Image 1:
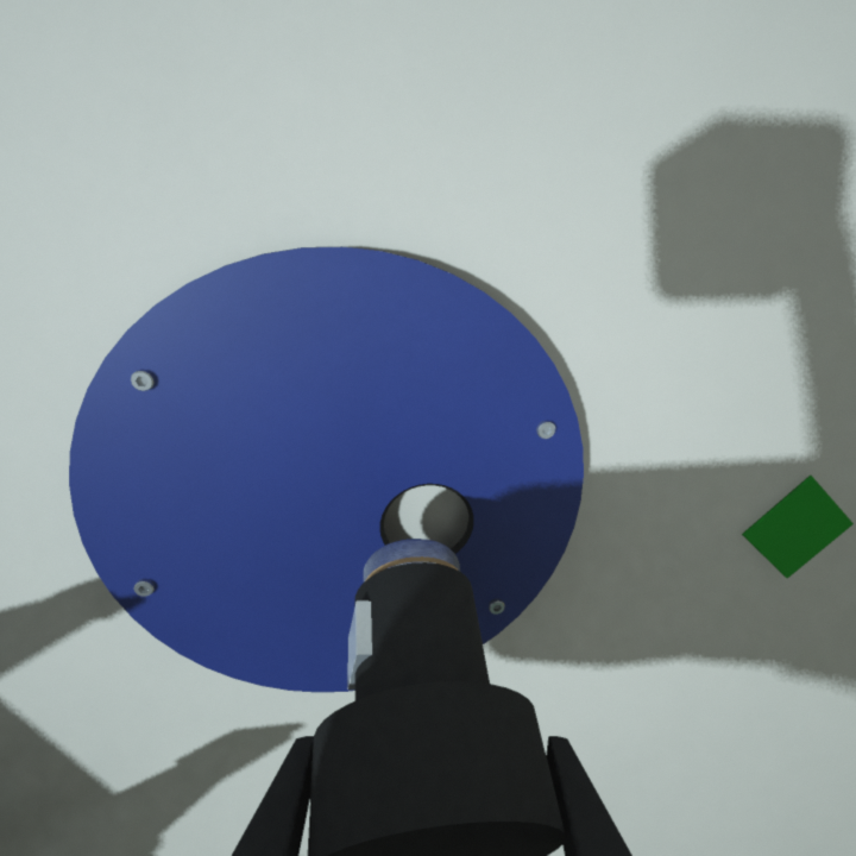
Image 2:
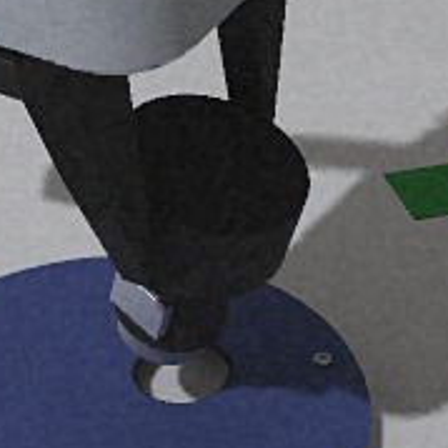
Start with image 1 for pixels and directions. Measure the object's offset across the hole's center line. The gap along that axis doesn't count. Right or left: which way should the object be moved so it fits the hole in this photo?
right
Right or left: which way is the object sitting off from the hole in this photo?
left
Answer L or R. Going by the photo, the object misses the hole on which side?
L
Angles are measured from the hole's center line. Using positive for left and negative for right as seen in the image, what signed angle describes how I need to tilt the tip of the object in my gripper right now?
4°
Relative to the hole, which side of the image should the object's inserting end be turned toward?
Left
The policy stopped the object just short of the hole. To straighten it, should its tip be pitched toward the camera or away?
Its tip should be pitched away from the camera.
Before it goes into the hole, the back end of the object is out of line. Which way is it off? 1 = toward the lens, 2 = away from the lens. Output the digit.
2
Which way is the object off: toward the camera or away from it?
Toward the camera, 0.9 mm.
